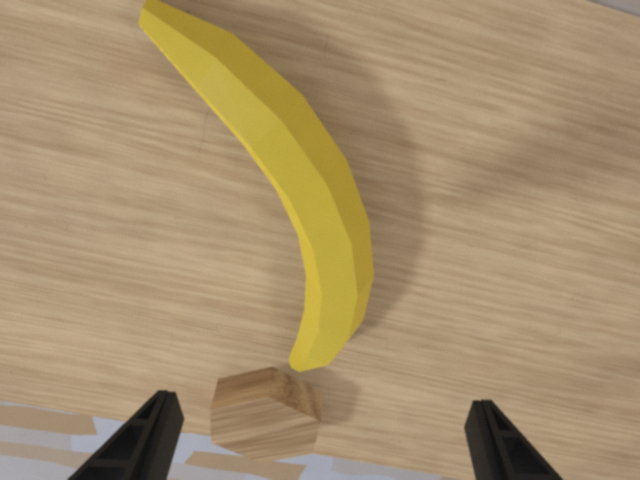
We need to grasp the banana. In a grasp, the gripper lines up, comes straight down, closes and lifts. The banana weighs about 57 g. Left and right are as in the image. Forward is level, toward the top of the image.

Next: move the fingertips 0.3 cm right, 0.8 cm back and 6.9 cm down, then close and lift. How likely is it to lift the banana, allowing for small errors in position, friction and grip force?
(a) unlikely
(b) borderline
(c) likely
c
